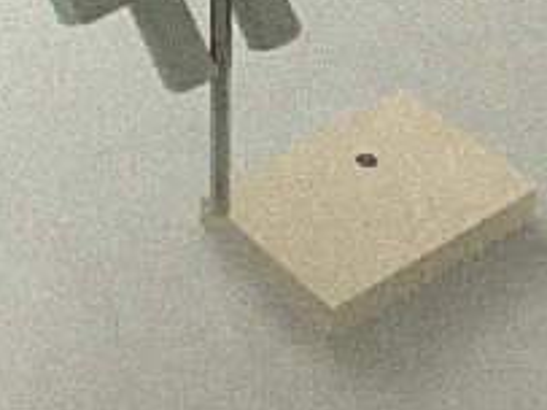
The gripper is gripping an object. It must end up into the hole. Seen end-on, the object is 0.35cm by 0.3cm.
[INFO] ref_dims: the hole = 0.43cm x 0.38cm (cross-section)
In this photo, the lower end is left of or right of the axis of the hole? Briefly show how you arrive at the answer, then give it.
Lower end at [220, 214], hole at [366, 160]
Gap along the axis ≈ 3.2 mm
Pushed straight in, it lands at [219, 227]
Its miss has a component of 138.6 px left
Scale that way ≈ 5.67 px/mm
Offset = 138.6 / 5.67 = 24.4 mm
Final answer: left
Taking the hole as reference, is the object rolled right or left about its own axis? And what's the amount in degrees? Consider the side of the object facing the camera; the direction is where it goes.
Unclear from this view: probably between 33° left and 17° right. I'd look again from closer, or from another side.
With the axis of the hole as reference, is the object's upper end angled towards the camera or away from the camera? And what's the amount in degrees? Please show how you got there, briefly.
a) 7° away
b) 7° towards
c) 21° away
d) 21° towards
If it were straight, the object would be seen about 46° from end-on
It's seen about 67° from end-on
Its upper end leans 67 - 46 = 21° away from the camera, so its lower end points towards the camera
Final answer: c
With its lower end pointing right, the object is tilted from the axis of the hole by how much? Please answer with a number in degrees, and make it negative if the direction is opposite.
5
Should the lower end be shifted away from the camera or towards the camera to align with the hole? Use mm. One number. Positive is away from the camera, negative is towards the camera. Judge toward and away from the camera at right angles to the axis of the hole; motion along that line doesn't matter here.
23.0
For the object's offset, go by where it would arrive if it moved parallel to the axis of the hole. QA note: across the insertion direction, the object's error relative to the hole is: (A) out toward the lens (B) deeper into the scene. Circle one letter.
A
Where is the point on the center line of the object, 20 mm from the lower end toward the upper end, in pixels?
[220, 106]
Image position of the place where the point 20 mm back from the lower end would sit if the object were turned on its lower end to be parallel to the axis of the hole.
[227, 128]
